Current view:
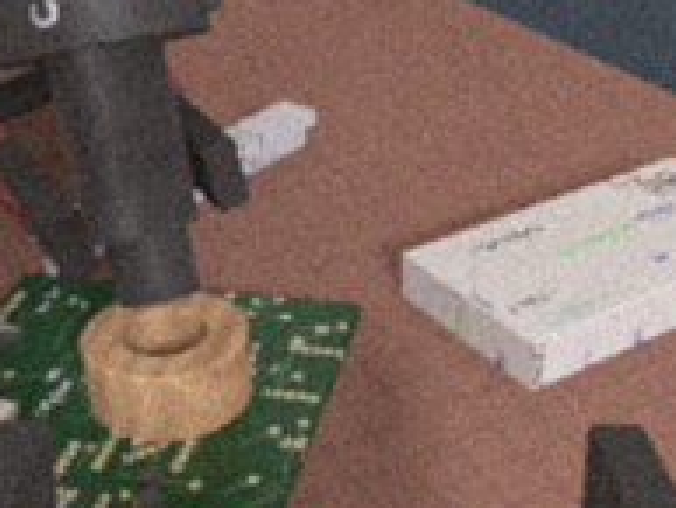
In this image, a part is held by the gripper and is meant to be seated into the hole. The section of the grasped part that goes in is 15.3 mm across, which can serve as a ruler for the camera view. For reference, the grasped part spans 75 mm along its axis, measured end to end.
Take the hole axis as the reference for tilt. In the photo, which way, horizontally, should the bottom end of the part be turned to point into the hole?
Left
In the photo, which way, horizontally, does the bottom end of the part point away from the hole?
Right
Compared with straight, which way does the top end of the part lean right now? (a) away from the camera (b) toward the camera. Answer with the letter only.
a
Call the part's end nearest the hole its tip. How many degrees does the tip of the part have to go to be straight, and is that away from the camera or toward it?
23°, away from the camera
